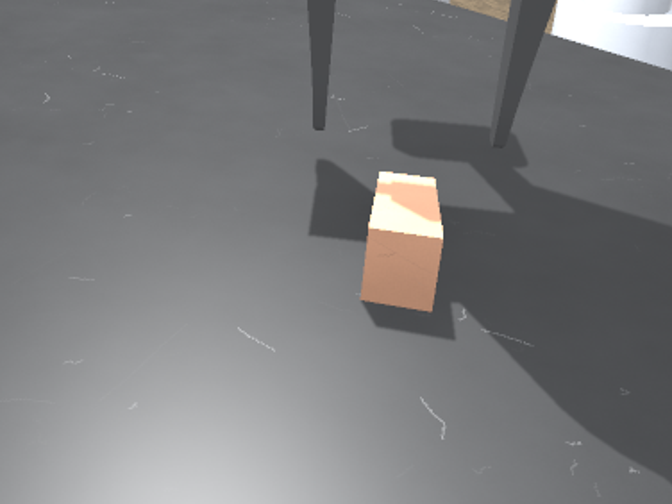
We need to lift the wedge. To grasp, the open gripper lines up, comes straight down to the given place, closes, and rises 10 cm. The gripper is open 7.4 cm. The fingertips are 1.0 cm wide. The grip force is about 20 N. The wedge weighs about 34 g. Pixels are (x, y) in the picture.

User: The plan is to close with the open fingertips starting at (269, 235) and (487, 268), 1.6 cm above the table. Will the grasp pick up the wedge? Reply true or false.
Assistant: true
